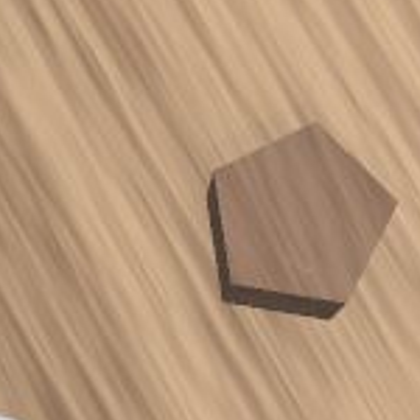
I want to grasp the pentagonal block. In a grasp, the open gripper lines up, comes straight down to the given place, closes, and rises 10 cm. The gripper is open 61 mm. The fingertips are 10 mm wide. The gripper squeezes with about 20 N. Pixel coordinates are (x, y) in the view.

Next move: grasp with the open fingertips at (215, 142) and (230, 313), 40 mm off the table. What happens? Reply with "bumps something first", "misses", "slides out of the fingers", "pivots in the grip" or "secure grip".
secure grip
